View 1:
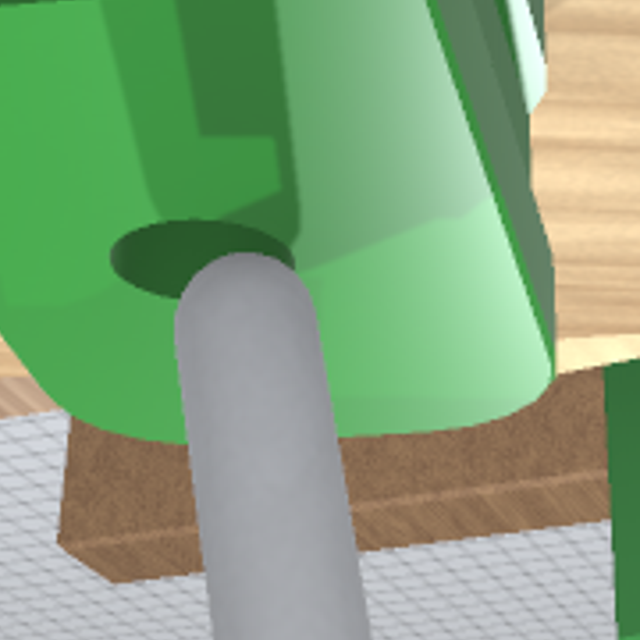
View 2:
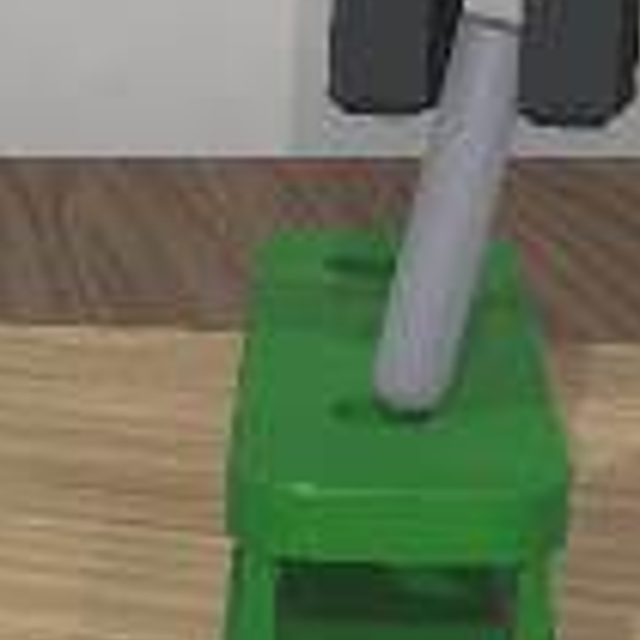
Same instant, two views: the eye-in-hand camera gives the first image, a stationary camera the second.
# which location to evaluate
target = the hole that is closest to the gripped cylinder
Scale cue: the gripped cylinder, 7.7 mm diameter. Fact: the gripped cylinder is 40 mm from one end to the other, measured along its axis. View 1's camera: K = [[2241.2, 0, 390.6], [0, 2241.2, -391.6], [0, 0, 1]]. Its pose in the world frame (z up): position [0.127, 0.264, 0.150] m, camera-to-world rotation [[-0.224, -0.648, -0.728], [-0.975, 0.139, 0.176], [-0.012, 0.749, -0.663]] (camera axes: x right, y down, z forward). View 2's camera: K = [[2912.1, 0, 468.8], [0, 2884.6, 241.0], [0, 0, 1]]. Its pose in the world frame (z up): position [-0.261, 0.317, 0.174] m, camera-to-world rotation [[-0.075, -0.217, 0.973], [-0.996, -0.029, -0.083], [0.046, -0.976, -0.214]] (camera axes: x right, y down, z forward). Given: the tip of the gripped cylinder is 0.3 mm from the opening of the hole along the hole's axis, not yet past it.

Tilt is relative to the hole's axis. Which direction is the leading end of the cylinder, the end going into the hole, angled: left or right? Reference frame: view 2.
left
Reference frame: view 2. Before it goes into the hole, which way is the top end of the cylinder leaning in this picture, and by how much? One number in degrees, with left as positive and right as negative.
-11°
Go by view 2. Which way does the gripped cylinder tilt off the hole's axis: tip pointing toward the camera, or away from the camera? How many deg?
away, 2°
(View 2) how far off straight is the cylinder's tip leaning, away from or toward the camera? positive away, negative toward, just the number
+2°
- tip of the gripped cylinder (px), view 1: [235, 262]
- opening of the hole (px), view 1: [202, 262]
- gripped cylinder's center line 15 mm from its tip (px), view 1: [276, 534]
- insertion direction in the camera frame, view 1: [0.01, -0.75, 0.66]
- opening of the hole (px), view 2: [381, 411]
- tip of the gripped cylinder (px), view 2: [402, 408]
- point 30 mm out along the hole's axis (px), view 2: [394, 115]
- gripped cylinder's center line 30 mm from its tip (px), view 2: [475, 122]
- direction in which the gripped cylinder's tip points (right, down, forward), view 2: [-0.24, 0.94, 0.23]
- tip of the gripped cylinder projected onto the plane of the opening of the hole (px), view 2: [402, 411]
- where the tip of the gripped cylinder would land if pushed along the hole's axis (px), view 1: [236, 256]
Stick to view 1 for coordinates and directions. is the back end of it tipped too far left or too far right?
right
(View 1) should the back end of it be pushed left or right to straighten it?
left
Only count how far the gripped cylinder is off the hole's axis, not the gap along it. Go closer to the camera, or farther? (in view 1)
Farther.
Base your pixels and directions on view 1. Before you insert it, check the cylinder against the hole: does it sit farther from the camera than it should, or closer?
Closer
